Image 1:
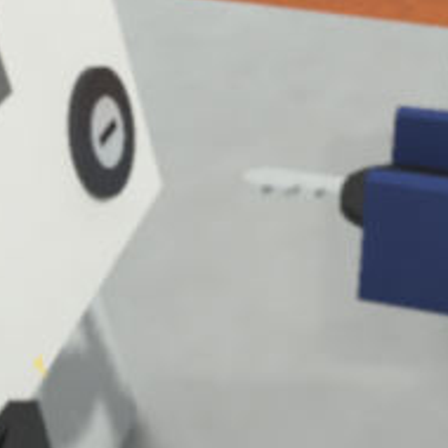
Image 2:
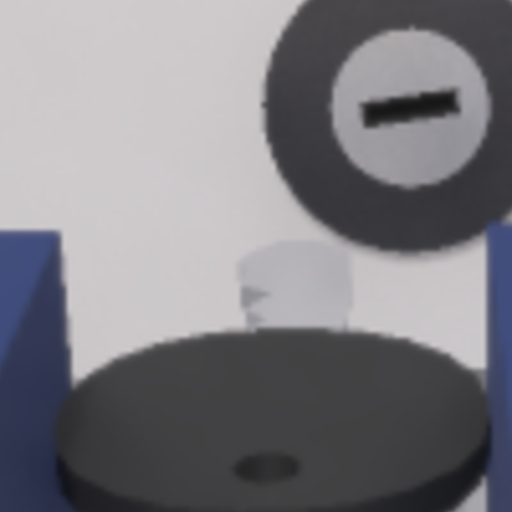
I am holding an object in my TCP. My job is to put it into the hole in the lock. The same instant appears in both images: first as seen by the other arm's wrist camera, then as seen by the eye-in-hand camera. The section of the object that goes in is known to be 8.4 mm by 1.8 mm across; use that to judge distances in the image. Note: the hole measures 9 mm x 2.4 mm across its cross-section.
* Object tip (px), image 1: [244, 178]
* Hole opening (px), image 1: [108, 132]
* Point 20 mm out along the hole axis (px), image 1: [199, 129]
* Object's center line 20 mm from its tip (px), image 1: [346, 191]
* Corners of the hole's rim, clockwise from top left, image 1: [114, 116], [117, 127], [101, 148], [98, 137]
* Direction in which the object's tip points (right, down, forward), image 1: [-0.97, -0.14, 0.18]
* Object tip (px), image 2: [297, 251]
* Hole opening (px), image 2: [410, 108]
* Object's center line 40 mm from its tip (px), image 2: [268, 484]
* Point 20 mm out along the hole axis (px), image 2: [410, 139]
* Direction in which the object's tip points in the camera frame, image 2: [-0.03, -0.38, 0.93]
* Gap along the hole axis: 30.9 mm
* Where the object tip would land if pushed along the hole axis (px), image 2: [314, 185]
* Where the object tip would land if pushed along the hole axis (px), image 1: [97, 181]

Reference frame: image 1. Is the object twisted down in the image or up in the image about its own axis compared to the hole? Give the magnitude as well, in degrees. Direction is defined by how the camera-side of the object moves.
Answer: Up, 8 degrees

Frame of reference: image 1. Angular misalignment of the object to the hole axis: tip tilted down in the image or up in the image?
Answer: Up

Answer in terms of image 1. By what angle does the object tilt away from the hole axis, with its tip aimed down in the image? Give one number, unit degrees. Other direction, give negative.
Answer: -8

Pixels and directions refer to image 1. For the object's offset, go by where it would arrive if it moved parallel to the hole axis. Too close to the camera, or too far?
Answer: Too close.

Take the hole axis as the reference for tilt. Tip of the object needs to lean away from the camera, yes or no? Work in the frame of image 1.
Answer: Yes
